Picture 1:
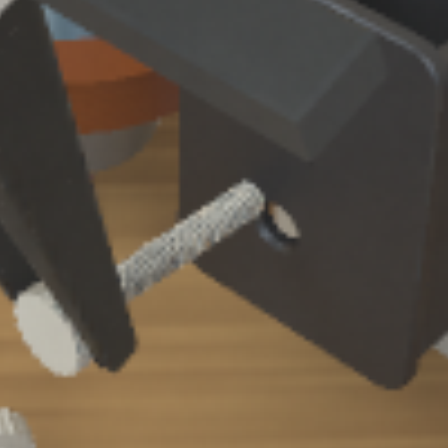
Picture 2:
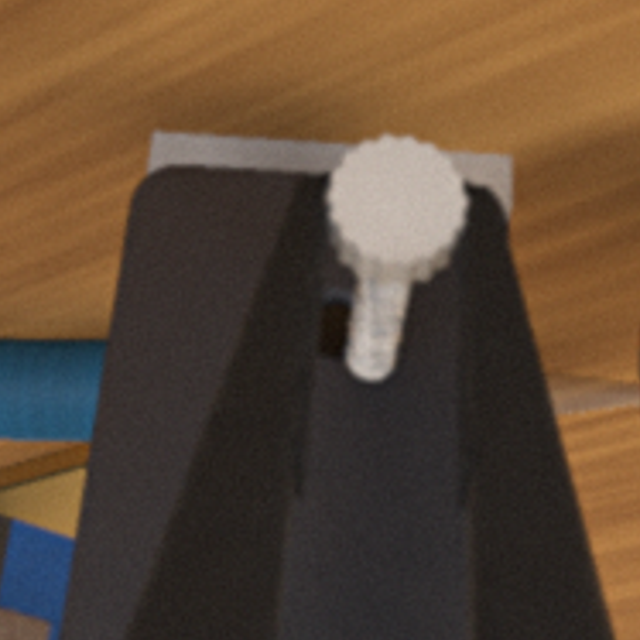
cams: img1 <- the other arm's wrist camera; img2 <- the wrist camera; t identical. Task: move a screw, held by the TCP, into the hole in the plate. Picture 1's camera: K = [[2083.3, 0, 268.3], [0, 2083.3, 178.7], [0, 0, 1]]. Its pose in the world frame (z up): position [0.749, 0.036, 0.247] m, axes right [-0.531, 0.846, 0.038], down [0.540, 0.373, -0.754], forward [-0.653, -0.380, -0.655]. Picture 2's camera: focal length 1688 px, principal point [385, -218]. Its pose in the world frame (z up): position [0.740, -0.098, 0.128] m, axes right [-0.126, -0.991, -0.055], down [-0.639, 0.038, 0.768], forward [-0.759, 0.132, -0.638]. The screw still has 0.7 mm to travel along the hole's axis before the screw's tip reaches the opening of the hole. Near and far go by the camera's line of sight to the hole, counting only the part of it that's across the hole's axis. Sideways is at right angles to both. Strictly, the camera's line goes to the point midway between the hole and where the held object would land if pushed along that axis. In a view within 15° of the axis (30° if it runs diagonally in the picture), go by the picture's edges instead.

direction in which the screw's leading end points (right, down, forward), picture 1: [0.69, -0.46, 0.57]
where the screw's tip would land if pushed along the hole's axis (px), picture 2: [370, 359]
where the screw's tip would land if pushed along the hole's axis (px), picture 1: [255, 194]
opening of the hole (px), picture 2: [336, 323]
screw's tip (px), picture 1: [252, 197]
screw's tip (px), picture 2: [370, 356]
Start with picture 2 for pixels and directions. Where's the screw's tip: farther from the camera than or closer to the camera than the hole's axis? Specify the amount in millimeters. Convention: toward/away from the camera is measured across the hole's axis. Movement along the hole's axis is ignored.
closer, 3.6 mm
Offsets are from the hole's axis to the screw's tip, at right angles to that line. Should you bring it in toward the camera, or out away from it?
Out away from it
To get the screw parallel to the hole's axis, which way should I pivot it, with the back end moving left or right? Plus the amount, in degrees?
left, 2 degrees
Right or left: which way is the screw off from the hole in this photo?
It's off to the right.
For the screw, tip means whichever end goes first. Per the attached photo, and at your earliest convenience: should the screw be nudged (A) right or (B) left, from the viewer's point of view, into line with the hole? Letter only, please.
B
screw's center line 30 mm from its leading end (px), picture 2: [391, 232]
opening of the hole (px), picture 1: [275, 227]
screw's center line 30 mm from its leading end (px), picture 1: [87, 307]
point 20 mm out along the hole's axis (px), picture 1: [173, 302]
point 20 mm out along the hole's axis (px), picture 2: [339, 242]
